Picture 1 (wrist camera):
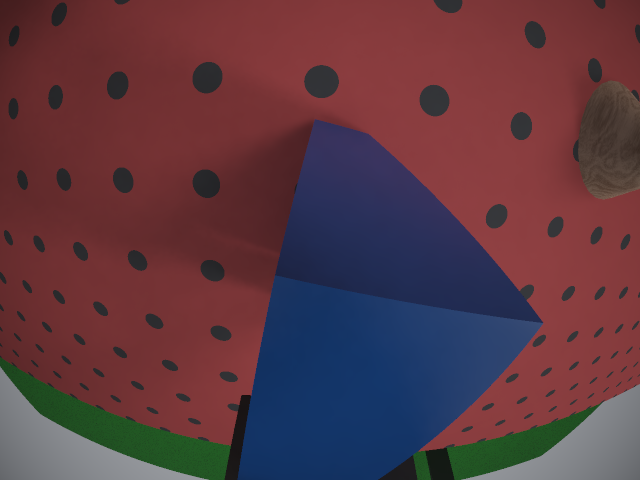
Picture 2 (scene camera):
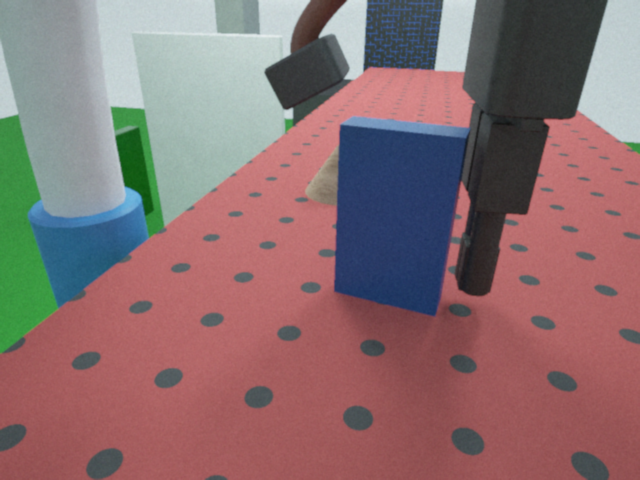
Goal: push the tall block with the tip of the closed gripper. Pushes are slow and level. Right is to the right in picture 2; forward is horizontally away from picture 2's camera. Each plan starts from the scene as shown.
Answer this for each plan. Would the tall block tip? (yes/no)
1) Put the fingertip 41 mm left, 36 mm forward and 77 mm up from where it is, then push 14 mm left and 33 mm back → yes
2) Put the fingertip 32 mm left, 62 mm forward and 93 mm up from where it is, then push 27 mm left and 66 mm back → yes
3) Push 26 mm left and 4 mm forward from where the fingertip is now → no
